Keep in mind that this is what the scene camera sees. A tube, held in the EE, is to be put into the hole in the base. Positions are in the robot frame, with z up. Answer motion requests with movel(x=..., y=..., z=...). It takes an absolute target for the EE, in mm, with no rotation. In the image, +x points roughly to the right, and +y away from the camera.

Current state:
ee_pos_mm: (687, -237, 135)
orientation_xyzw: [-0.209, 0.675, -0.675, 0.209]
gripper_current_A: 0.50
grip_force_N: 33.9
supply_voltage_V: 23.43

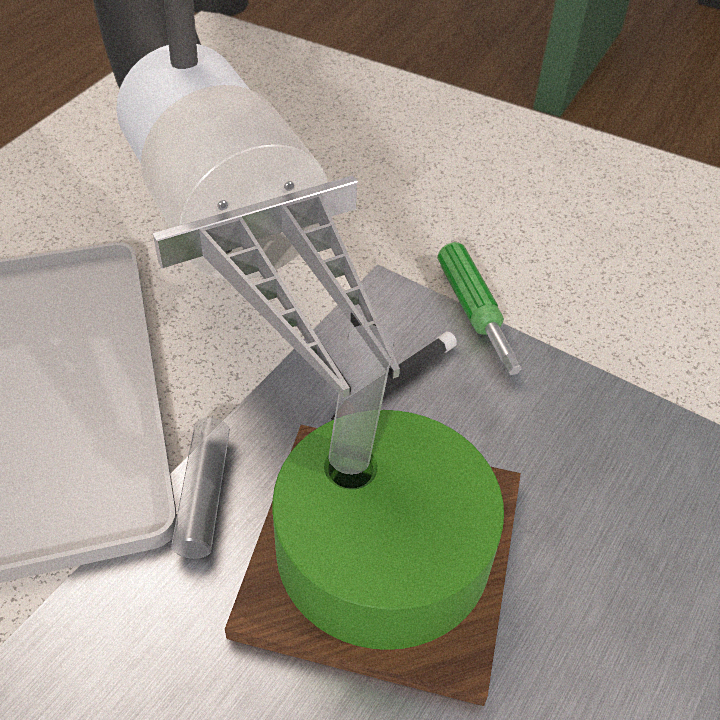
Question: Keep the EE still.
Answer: movel(x=687, y=-237, z=135)
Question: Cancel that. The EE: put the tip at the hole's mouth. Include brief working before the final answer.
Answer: Now at (687, -237, 135)
Move by (1, -2, -3)
x: 687 + 1 = 688
y: -237 - 2 = -239
z: 135 - 3 = 132
=> movel(x=688, y=-239, z=132)
